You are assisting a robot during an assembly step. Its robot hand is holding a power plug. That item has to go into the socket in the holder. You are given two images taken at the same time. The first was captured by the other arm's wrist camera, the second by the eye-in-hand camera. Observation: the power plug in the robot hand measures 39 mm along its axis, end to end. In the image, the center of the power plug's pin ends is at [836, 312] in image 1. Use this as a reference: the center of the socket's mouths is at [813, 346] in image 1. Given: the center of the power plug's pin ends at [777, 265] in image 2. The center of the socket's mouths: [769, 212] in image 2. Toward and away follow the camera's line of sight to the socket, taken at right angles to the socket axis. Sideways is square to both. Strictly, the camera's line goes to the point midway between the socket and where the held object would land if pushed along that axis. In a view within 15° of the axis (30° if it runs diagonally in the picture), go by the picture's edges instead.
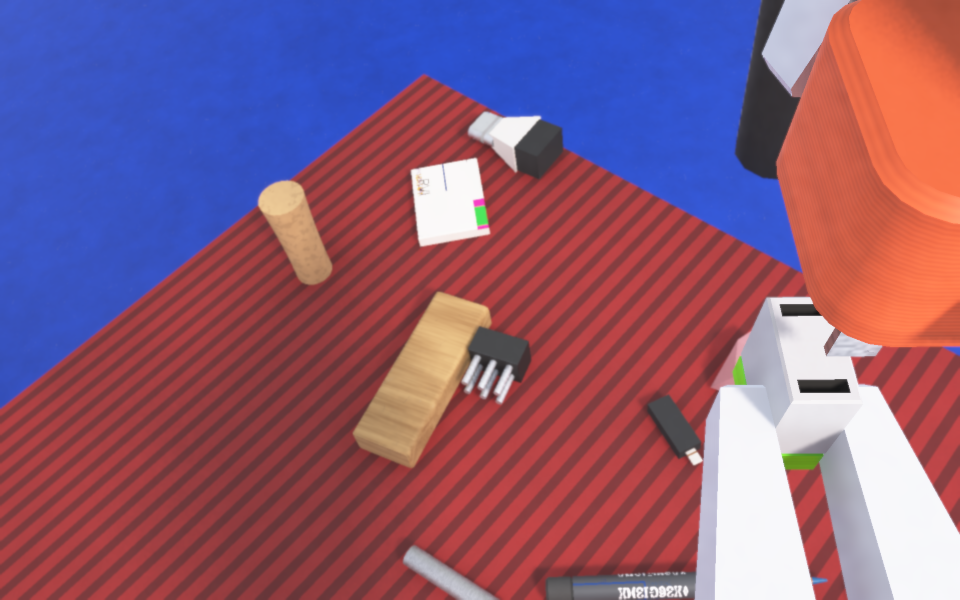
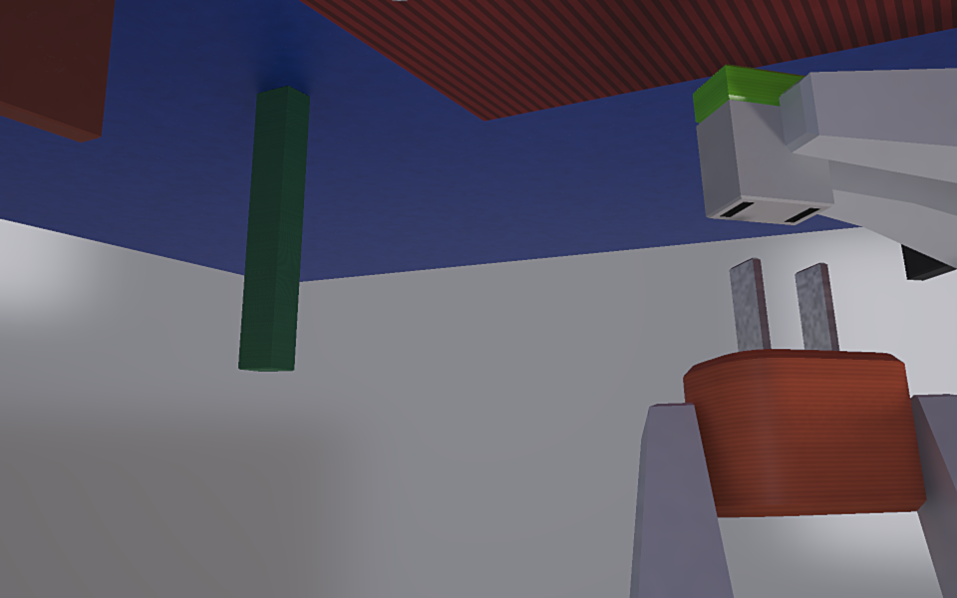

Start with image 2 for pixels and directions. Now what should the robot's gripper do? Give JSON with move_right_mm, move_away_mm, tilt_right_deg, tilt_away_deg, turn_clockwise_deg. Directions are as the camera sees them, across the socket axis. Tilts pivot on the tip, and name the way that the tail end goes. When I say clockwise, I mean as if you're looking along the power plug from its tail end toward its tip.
{"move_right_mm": -0.2, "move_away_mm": 0.2, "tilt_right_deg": 0, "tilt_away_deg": 0, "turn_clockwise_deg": 0}
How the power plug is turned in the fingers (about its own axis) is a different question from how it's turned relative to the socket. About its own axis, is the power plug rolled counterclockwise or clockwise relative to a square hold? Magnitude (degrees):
20 deg clockwise
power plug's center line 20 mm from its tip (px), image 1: [894, 215]
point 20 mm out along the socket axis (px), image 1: [863, 263]
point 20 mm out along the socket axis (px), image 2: [784, 330]
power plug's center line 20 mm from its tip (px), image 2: [793, 387]
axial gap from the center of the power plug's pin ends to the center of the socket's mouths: 9 mm
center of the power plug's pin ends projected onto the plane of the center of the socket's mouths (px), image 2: [771, 212]
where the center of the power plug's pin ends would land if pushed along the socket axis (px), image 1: [816, 347]
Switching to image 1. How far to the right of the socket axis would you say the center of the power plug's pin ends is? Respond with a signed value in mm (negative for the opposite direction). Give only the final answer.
0
